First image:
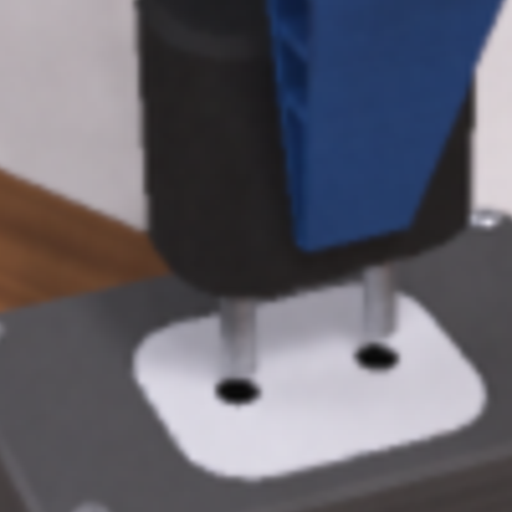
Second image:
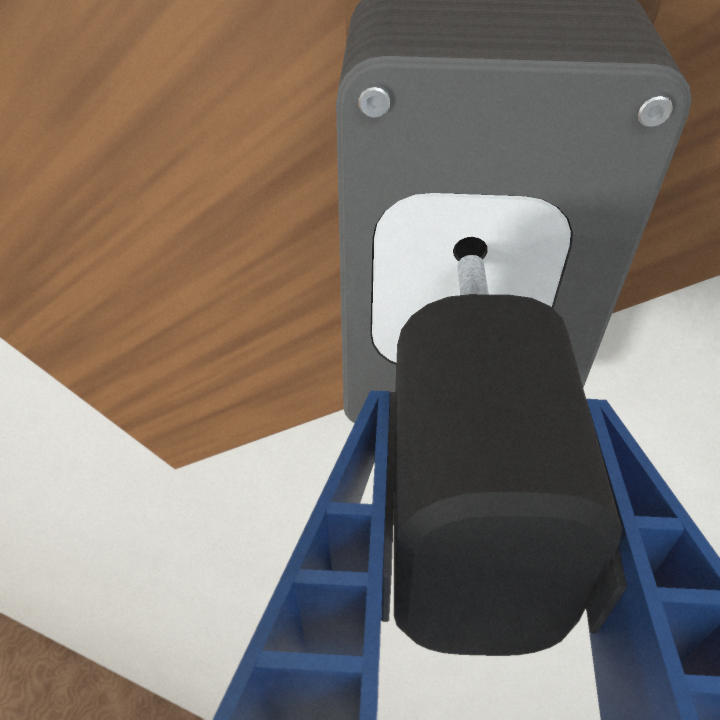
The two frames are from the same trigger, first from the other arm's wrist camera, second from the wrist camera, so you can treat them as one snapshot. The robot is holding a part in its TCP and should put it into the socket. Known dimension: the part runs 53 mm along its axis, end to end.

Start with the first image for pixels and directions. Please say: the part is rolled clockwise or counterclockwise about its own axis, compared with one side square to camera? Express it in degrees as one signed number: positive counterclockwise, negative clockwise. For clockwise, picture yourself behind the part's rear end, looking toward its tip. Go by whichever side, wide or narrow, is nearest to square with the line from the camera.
+25
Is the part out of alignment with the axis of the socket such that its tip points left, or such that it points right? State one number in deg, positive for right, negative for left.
+3
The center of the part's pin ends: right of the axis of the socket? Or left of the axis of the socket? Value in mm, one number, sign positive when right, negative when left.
+0.2
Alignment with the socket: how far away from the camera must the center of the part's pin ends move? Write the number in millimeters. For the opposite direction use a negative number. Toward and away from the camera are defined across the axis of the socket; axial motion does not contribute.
-0.1
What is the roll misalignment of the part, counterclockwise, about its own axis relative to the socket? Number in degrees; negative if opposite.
+1
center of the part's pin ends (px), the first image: (310, 350)
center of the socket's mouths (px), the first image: (307, 374)
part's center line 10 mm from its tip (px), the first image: (310, 284)
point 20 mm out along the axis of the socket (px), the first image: (314, 241)
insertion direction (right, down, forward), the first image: [0.00, 0.83, 0.55]
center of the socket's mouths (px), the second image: (463, 294)
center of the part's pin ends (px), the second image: (464, 308)
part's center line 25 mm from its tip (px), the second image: (477, 419)
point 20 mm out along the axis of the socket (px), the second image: (469, 378)
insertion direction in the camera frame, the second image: [0.06, -0.74, 0.67]
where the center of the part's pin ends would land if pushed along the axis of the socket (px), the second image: (463, 295)
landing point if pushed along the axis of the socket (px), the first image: (309, 373)
